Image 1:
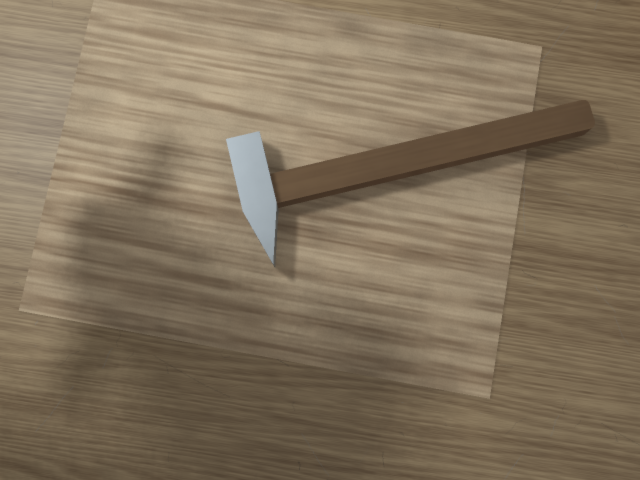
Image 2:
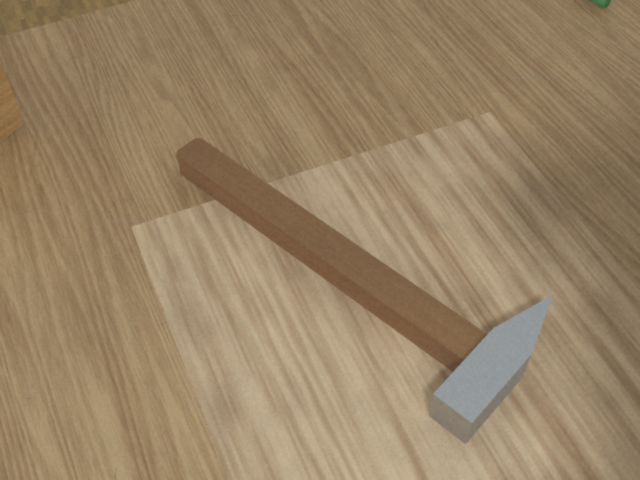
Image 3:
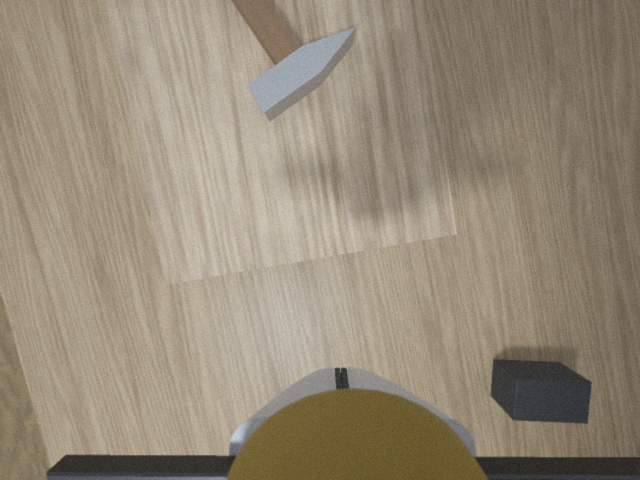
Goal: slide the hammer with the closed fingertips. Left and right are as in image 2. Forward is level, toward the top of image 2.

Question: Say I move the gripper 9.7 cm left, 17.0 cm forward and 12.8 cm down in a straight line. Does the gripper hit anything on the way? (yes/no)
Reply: yes
